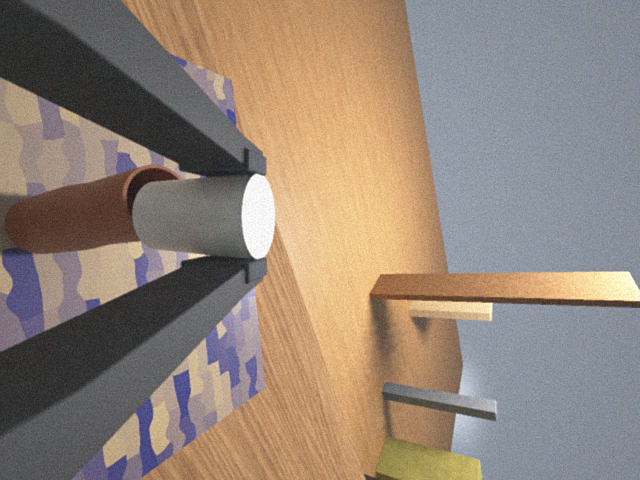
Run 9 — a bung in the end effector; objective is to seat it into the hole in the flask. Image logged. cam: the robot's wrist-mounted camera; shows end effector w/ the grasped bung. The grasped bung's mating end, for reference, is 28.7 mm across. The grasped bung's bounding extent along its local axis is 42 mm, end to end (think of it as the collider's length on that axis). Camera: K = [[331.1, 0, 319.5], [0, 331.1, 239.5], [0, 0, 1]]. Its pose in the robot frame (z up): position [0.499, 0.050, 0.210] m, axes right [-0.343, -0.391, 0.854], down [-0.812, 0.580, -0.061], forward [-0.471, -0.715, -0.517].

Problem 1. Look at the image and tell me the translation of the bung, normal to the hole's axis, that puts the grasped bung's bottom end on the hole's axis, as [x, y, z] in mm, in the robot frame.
[1.1, -11.8, 0.0]

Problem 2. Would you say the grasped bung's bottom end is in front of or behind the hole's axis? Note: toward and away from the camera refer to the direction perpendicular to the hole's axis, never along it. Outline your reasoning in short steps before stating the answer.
Leading end at [157, 216], hole at [160, 201]
Gap along the axis ≈ 11.4 mm
Pushed straight in, it lands at [140, 218]
Its miss has a component of 23.7 px toward the viewer
Scale that way ≈ 2.24 px/mm
Offset = 23.7 / 2.24 = 10.6 mm
Final answer: in front

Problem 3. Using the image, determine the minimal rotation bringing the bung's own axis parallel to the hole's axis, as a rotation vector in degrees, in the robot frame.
[-13, 15, 0]

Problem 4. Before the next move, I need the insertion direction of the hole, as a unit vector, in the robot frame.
[0.00, 0.00, -1.00]

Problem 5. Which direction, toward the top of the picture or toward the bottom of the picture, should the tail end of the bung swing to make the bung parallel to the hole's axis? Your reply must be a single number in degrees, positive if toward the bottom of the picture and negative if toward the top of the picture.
-9

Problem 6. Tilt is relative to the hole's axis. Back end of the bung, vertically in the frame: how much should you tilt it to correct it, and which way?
9°, up

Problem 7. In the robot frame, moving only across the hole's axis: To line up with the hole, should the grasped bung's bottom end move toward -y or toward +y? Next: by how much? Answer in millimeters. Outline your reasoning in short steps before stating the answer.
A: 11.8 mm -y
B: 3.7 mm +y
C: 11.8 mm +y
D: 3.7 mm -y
Move toward the bottom of the picture ≈ -5.3 mm, along [-0.93, 0.37, 0.00]
Move away from the viewer ≈ 10.6 mm, along [-0.37, -0.93, 0.00]
y: -5.3 × 0.37 + 10.6 × -0.93 = -11.8 mm
Final answer: A

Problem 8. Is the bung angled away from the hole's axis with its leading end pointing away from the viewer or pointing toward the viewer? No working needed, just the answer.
toward

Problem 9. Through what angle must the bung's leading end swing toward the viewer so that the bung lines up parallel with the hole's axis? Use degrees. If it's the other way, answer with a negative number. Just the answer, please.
-18

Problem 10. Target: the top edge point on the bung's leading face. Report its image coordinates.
[153, 182]

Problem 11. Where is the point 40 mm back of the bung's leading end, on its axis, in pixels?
[255, 216]

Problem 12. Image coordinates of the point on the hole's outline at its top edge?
[151, 167]

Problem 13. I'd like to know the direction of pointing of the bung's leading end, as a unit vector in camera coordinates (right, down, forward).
[-0.98, -0.02, 0.20]

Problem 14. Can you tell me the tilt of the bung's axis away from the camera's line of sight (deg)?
52 deg

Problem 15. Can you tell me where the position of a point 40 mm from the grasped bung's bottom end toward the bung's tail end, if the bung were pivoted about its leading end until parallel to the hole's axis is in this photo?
[232, 203]
